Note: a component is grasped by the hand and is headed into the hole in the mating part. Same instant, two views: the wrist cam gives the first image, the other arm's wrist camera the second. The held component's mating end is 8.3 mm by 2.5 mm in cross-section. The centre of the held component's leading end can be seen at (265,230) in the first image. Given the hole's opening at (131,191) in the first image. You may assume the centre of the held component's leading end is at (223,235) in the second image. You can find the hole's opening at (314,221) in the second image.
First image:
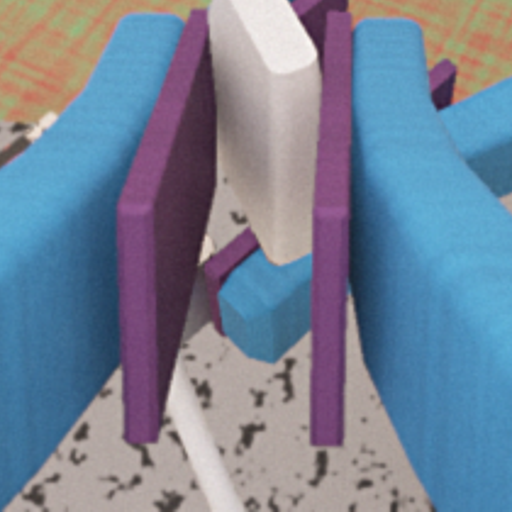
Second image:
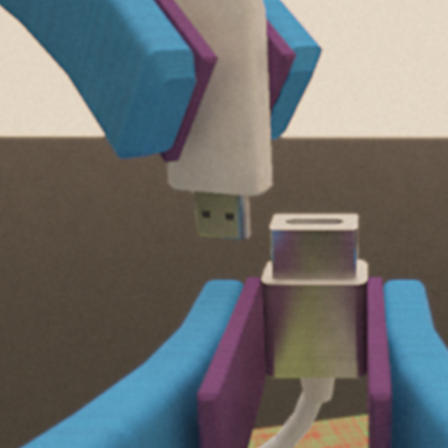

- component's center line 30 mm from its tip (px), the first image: (266,65)
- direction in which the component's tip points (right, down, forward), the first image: [-0.06, 0.64, 0.77]
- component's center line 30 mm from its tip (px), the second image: (210,18)
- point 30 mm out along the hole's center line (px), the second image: (310,16)
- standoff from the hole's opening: 0.2 mm
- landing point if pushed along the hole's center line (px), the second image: (223,236)
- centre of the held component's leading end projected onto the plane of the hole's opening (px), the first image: (265,231)

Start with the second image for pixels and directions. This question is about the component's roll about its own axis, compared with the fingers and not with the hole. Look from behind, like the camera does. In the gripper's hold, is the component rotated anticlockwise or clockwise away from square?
It's rotated anticlockwise by 28 degrees.

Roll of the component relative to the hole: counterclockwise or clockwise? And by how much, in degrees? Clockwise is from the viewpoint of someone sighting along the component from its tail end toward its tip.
clockwise, 17°

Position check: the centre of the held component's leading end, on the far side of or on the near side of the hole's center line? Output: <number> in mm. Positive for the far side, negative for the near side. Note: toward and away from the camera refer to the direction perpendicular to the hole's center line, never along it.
-5.4

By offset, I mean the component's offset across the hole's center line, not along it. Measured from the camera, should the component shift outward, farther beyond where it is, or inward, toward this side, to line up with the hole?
Outward

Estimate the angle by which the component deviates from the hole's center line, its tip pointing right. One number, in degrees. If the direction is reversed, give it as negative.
0

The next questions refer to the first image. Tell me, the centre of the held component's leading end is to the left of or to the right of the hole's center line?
right
